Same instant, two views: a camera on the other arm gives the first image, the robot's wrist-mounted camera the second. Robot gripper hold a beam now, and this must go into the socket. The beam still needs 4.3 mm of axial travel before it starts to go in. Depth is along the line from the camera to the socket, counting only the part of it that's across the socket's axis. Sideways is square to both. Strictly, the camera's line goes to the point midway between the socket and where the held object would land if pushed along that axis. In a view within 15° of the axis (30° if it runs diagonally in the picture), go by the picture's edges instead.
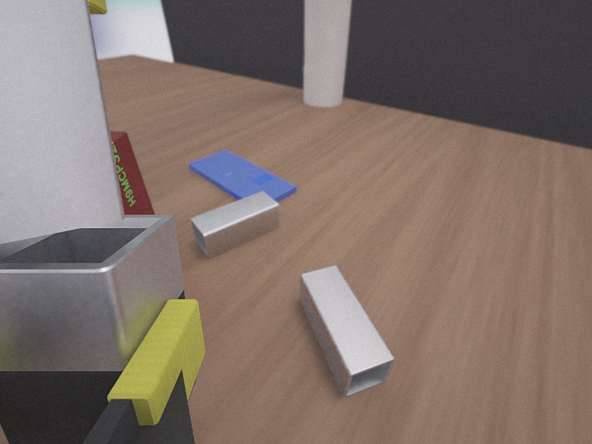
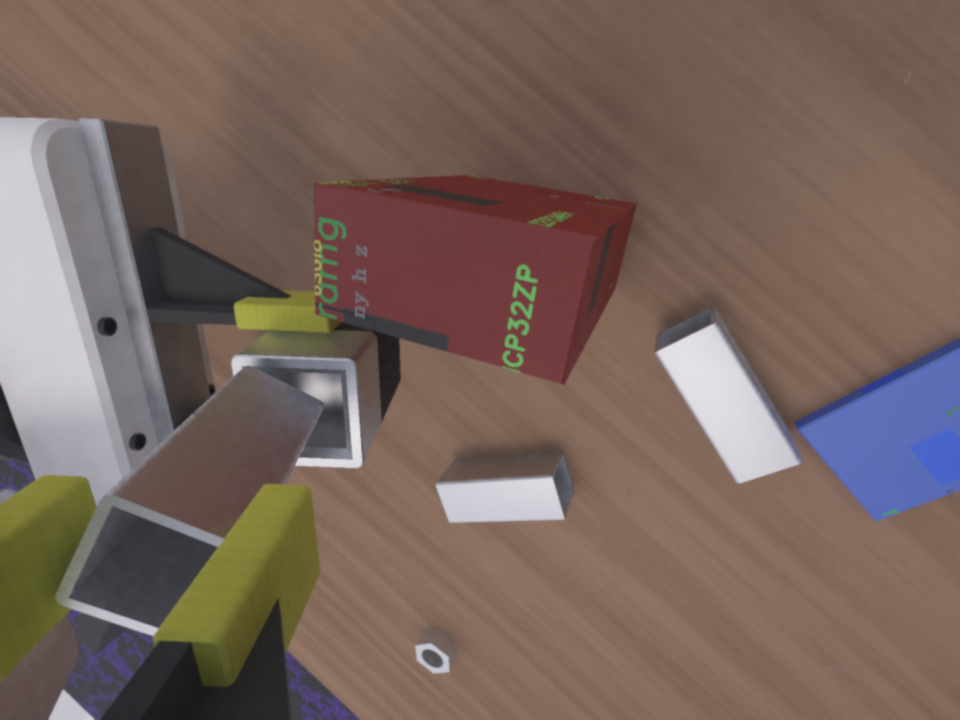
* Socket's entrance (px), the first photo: (78, 236)
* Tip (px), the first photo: (45, 225)
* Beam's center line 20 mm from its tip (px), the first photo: (20, 113)
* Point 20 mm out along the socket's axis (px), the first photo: (53, 137)
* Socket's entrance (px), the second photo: (299, 414)
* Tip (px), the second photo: (267, 417)
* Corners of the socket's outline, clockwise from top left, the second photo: (251, 374), (338, 377), (344, 452), (262, 449)
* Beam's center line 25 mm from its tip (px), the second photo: (226, 475)
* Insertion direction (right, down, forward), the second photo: [0.03, -0.36, 0.93]
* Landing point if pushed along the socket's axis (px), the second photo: (275, 409)
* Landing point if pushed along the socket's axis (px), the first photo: (51, 247)
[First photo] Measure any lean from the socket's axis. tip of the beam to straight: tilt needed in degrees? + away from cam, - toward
+7°
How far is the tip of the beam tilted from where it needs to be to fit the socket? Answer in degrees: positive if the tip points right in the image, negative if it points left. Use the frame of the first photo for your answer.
-2°
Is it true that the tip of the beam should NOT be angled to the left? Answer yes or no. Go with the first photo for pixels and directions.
yes
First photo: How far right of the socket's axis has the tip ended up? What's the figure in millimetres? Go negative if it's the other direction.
-4.5
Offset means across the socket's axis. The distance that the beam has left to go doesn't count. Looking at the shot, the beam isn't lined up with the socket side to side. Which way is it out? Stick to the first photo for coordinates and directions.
Left
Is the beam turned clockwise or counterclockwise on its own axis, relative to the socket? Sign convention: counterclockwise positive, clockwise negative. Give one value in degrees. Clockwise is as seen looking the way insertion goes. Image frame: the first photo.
-31
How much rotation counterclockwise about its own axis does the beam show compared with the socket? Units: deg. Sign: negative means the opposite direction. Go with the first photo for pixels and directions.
-31
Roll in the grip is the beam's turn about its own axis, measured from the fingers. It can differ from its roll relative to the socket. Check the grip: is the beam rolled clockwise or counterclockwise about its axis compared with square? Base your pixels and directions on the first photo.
Clockwise
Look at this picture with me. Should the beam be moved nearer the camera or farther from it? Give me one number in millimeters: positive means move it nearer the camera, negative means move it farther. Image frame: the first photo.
-3.6 mm
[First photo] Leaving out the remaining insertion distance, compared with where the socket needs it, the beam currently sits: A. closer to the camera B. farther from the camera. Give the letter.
A
